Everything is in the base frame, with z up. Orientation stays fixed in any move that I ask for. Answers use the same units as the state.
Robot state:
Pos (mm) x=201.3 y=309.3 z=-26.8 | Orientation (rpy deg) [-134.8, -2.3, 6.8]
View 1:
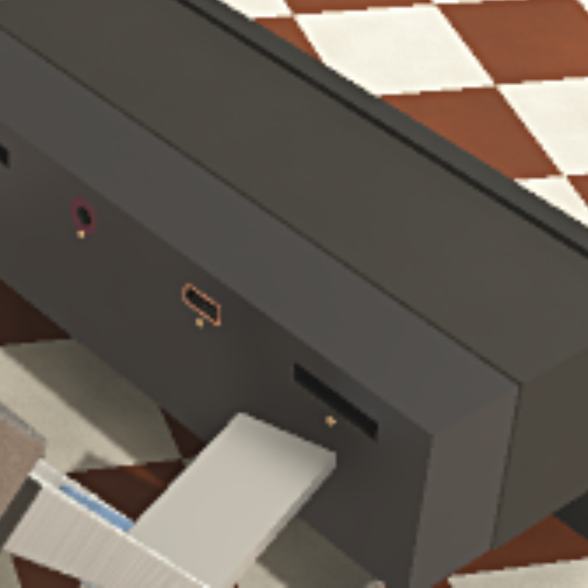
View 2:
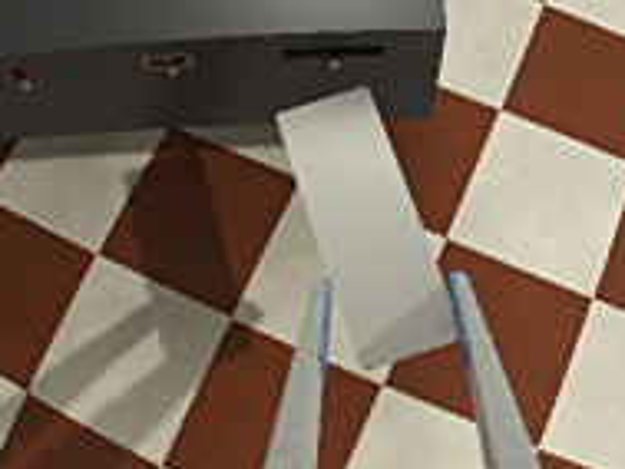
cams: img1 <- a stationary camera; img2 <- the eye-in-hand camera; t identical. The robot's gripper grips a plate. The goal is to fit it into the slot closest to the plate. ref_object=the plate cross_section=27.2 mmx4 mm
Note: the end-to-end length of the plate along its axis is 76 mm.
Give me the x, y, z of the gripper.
x=201.3 y=309.3 z=-26.8
